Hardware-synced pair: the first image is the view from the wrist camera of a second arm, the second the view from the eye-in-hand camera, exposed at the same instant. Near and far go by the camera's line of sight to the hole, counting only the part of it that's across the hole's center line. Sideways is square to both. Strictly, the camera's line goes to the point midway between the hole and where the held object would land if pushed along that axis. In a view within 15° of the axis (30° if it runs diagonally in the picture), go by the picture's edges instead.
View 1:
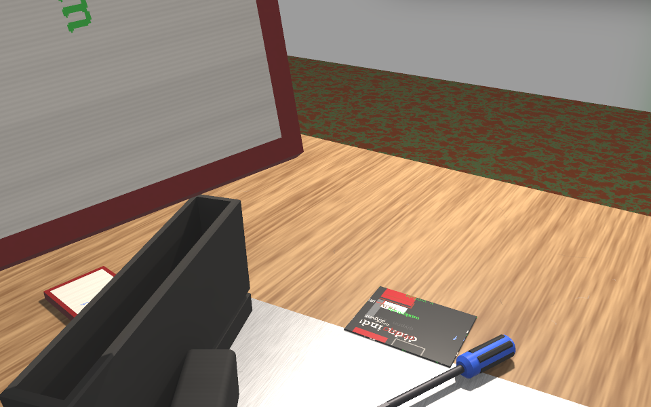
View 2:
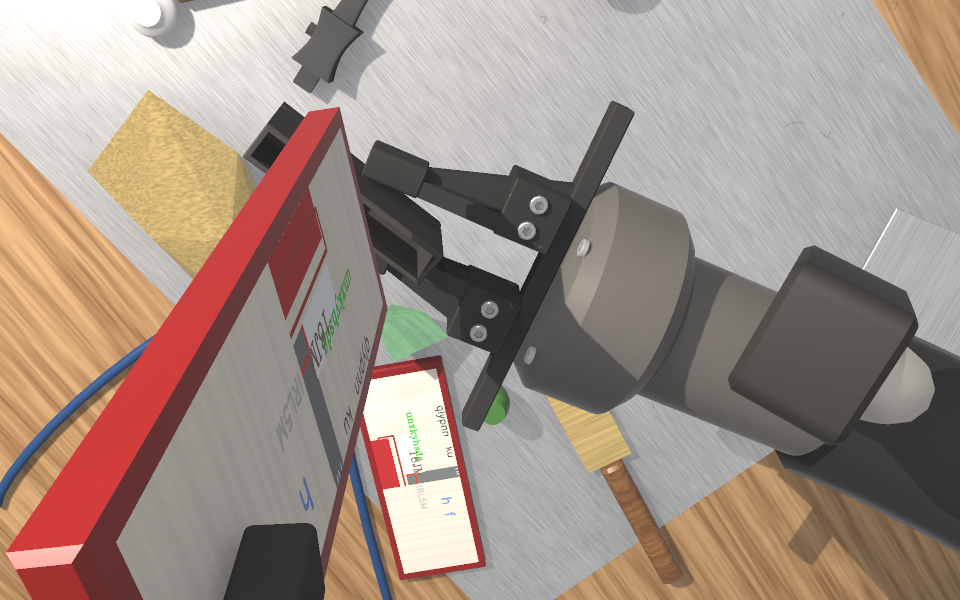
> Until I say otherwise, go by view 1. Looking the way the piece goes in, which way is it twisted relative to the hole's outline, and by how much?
Clockwise, 40.7°
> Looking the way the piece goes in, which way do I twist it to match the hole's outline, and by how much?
Counterclockwise, 40.7°
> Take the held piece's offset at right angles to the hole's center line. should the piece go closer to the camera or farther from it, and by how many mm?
farther from the camera, 2.3 mm
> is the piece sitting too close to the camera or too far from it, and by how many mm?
too close to the camera, 2.3 mm
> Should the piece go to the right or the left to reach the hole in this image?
The left
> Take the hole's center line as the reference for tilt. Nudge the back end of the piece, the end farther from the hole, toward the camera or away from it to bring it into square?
Toward the camera
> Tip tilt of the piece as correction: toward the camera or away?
As correction, the tip should be tilted 4.9° away from the camera.
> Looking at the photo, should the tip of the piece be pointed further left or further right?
It should be pointed further left.
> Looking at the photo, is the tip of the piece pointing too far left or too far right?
It's pointing too far right.
